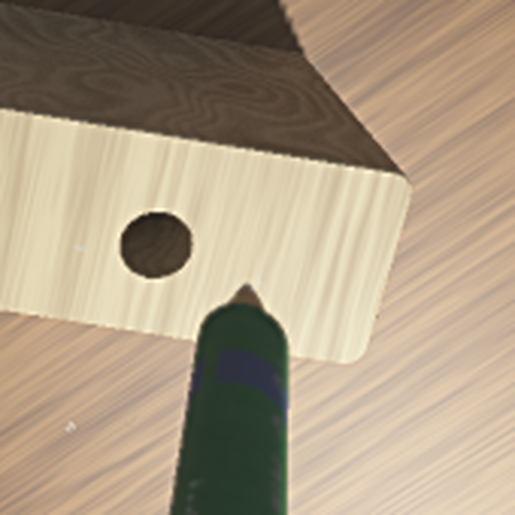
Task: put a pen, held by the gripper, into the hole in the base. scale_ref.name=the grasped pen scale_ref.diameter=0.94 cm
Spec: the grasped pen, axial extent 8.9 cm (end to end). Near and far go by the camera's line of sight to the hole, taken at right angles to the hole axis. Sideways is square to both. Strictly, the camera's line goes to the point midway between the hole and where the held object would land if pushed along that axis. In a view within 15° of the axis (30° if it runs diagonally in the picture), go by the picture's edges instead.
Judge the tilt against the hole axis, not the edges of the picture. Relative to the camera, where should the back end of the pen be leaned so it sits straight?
Away from the camera
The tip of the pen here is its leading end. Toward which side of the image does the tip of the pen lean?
Right
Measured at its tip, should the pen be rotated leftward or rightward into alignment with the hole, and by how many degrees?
Leftward, 13.5°
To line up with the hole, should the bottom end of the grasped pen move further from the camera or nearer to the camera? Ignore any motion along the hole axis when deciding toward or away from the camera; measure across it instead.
further
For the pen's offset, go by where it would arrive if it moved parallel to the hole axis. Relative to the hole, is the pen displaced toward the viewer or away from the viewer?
Toward the viewer
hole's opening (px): [156, 245]
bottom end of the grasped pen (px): [247, 286]
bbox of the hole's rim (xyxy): [119, 211, 192, 278]
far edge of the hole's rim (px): [169, 275]
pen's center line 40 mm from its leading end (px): [230, 486]
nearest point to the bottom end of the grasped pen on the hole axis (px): [203, 368]
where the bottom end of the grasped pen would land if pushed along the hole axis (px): [192, 174]
